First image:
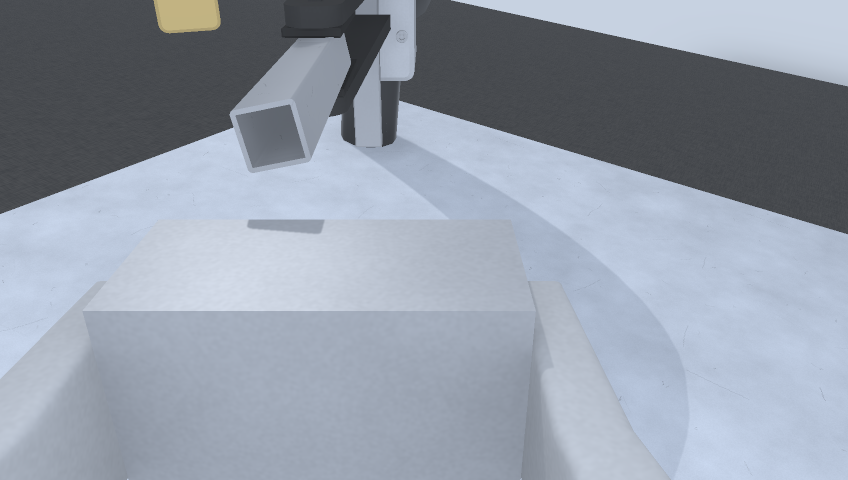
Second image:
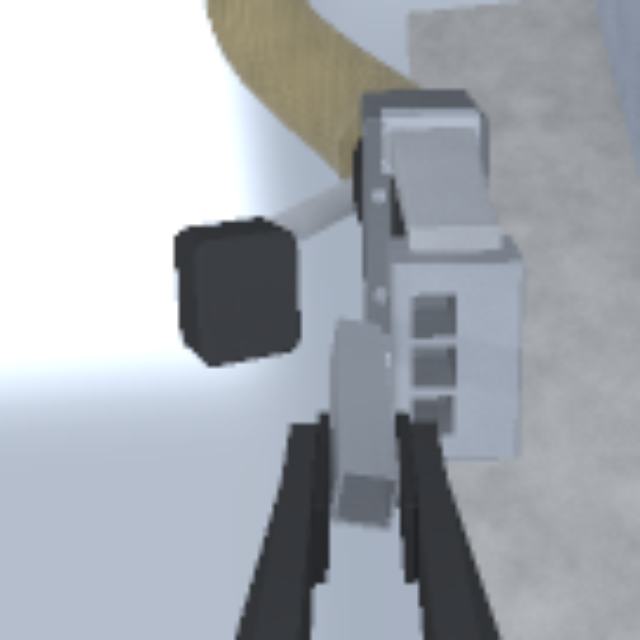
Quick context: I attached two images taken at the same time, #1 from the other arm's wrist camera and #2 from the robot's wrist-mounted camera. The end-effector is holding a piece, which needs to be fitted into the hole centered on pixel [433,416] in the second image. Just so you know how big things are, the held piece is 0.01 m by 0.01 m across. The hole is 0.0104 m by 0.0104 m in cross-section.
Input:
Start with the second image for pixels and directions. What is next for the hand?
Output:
Twist the piece 11 degrees counterclockwise, as seen from its tail end. Shift the piece 15.6 mm right and 24.6 mm to the far side. Then slide it straight in.

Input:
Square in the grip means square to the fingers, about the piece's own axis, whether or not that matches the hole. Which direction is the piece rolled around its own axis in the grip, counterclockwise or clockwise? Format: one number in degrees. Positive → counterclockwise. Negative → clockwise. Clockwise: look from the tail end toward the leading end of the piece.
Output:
-11

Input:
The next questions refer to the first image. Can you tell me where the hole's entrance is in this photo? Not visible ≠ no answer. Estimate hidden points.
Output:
(423, 272)

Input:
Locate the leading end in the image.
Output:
(270, 136)

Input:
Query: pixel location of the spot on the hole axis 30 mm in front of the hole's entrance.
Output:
(423, 194)

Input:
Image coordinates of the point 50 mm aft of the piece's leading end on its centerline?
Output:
(315, 67)

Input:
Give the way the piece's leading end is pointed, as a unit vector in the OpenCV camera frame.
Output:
[0.01, 0.44, -0.90]

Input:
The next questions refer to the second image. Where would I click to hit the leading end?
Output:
(355, 342)

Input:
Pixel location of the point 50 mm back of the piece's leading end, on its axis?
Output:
(362, 439)

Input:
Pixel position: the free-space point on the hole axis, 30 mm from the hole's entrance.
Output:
(444, 476)

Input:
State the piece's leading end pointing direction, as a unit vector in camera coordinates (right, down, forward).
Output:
[-0.02, -0.31, 0.95]

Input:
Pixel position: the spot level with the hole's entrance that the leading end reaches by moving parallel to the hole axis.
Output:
(355, 327)

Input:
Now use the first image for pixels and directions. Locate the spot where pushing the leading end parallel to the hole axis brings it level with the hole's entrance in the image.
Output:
(257, 158)
